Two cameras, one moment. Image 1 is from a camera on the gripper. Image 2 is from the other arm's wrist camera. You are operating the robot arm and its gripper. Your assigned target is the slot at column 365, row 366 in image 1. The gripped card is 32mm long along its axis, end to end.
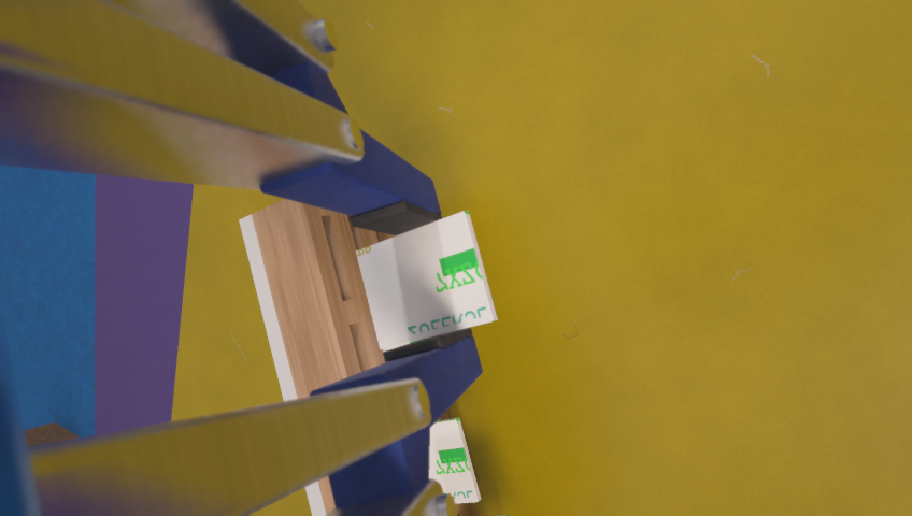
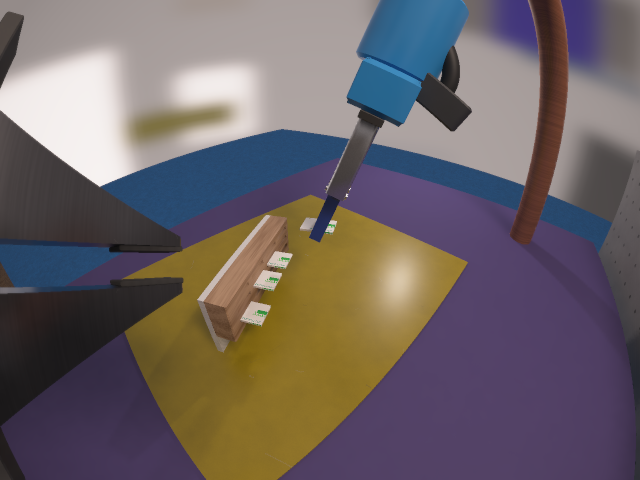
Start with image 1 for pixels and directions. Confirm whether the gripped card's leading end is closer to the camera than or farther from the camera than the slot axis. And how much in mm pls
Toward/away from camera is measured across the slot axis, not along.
25.5 mm closer
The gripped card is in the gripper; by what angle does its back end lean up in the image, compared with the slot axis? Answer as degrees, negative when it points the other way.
0
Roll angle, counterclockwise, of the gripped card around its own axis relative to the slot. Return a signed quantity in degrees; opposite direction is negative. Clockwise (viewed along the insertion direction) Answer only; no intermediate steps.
-1
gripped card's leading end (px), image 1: (370, 299)
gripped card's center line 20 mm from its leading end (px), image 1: (436, 279)
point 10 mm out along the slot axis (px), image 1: (390, 360)
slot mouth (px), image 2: (270, 249)
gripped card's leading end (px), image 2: (303, 223)
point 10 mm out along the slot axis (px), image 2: (279, 250)
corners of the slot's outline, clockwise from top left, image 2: (275, 240), (275, 244), (266, 258), (265, 255)
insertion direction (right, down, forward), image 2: [-0.97, -0.13, 0.19]
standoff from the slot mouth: 30.3 mm
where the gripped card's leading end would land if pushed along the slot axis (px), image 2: (274, 220)
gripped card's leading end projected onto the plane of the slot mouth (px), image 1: (285, 325)
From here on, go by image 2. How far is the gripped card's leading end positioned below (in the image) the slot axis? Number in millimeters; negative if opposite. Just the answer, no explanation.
-30.4
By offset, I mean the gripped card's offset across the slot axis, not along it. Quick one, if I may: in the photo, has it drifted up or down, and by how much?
Up, 30.4 mm
